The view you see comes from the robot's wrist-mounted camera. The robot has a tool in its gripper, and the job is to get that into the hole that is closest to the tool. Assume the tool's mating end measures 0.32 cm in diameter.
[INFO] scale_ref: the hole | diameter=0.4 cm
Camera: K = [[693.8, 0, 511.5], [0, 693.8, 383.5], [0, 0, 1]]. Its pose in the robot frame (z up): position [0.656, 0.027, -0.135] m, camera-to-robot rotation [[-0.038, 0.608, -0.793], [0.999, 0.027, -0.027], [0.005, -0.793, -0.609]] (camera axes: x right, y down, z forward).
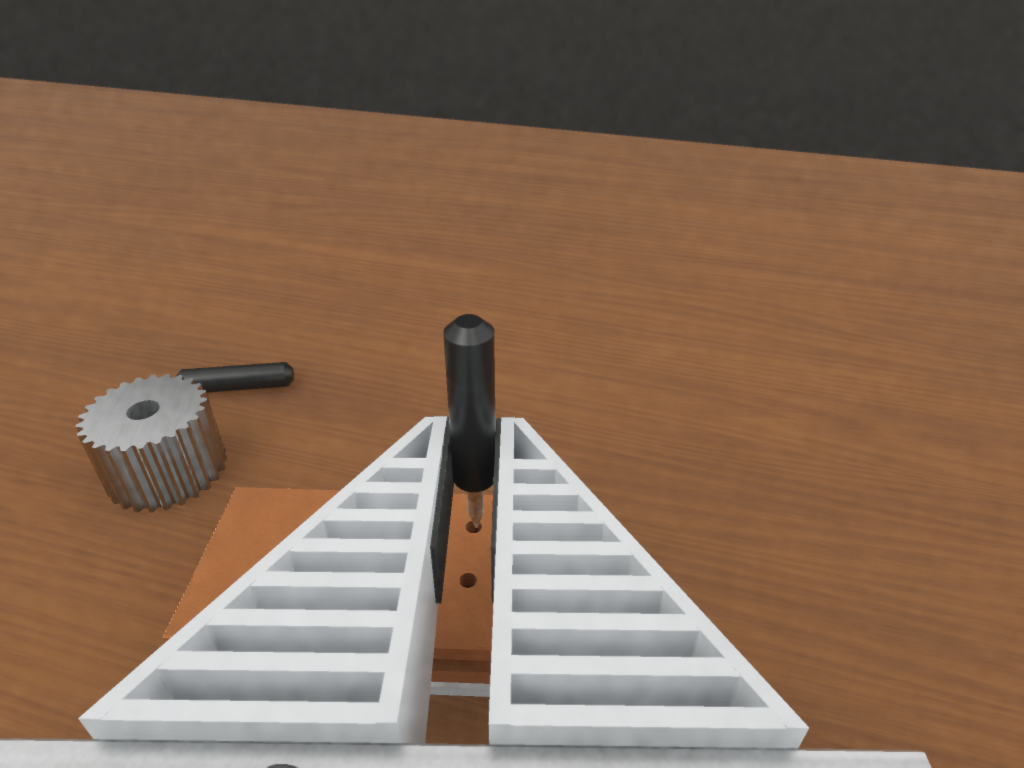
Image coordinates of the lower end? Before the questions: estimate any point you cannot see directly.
[476, 527]
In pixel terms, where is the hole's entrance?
[467, 580]
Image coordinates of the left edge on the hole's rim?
[459, 580]
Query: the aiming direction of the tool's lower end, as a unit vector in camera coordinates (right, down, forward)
[0.00, 0.79, 0.61]
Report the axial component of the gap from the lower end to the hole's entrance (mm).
17.0 mm
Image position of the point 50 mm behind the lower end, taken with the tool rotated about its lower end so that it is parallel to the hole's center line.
[468, 323]
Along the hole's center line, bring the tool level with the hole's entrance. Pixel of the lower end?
[478, 578]
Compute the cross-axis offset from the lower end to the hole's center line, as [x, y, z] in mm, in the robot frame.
[0.7, -2.3, 0.0]
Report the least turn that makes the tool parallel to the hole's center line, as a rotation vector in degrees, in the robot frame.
[0, 0, 0]
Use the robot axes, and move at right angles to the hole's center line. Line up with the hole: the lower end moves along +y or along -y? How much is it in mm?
-y, 2.3 mm
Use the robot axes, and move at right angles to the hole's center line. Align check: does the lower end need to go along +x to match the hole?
Yes
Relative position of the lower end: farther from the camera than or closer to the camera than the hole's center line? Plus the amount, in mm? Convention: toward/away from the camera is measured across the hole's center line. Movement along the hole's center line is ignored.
Farther, 0.4 mm
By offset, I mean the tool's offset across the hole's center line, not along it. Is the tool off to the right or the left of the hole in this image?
The right
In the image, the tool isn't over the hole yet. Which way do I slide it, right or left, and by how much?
Left, 2.4 mm
